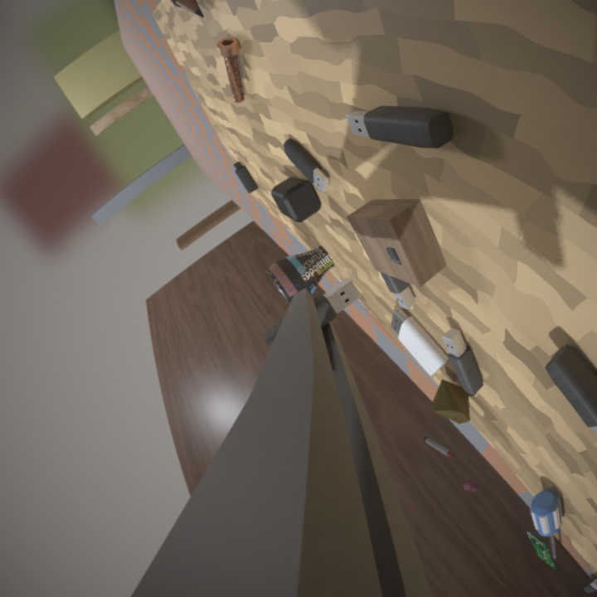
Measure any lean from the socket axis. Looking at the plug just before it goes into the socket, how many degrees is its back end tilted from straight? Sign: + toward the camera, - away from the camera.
-5°
